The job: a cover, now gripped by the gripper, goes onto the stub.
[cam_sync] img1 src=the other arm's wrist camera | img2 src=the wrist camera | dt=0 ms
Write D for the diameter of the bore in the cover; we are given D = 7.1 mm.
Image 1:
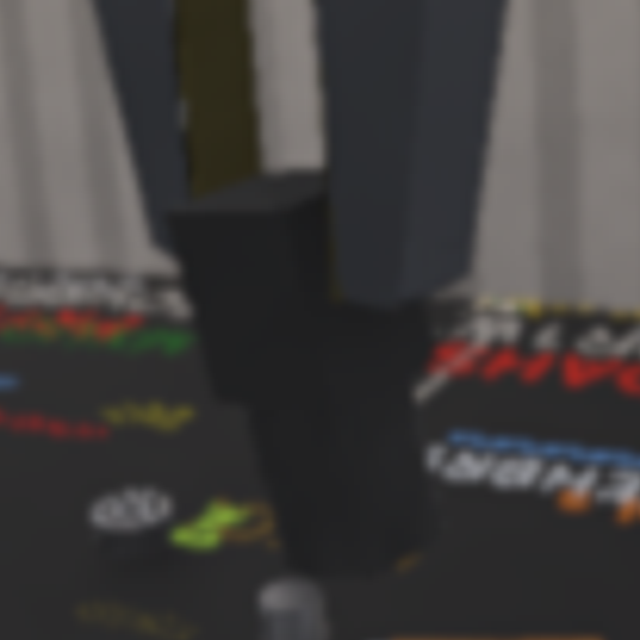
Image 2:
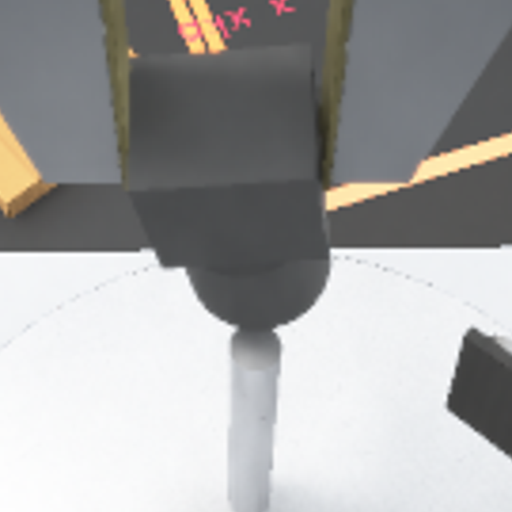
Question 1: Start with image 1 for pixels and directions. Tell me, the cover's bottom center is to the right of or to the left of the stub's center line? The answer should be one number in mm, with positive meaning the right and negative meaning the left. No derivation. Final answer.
+8.0
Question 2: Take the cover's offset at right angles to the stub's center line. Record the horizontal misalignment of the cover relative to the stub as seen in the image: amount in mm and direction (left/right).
8.0 mm right
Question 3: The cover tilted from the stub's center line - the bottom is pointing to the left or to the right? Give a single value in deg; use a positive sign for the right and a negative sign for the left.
+9
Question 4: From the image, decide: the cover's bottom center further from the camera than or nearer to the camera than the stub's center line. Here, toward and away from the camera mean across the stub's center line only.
Further
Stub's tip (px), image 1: [291, 594]
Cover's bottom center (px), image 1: [362, 539]
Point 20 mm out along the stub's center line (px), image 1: [276, 419]
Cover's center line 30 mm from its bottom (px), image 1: [299, 279]
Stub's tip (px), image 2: [255, 346]
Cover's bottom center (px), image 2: [259, 262]
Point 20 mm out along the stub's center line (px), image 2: [258, 272]
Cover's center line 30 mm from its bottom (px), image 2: [231, 158]
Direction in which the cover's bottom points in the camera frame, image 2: [0.14, 0.44, 0.89]
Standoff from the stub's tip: 2.8 mm
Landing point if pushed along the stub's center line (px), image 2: [259, 272]
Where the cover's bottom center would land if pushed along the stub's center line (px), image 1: [363, 562]
